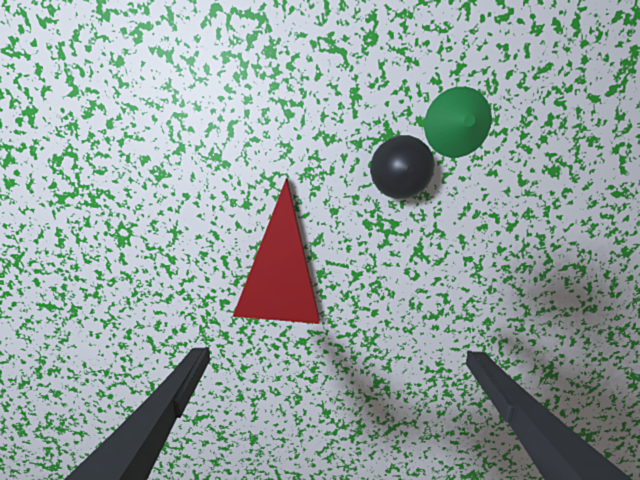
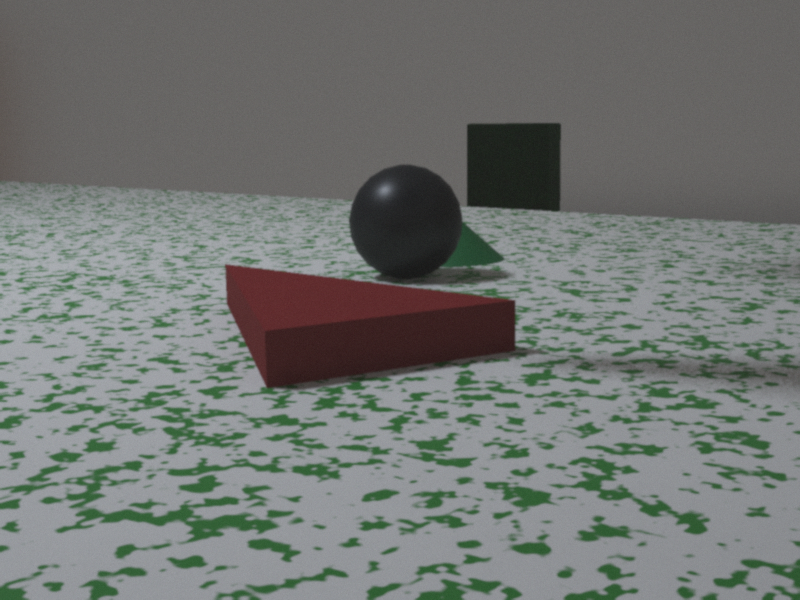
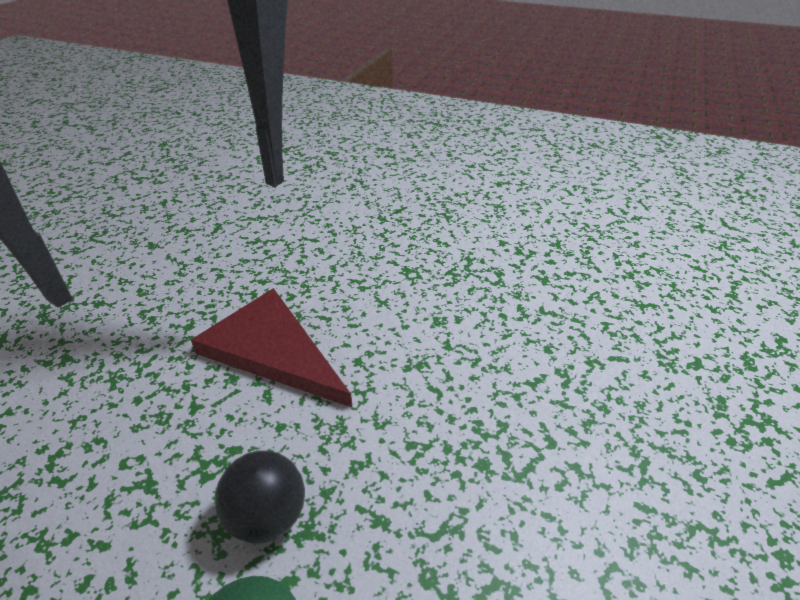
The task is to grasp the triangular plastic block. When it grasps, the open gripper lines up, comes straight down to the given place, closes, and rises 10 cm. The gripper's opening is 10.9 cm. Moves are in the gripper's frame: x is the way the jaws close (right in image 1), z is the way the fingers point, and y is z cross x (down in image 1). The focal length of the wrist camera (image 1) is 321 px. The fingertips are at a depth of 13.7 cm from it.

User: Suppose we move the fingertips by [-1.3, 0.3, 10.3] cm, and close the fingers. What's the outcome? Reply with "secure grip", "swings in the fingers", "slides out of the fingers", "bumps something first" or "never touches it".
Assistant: secure grip

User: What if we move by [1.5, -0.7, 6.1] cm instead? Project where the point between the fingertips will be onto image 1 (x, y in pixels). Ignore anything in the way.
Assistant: [357, 283]

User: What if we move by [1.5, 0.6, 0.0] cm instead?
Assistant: [373, 367]
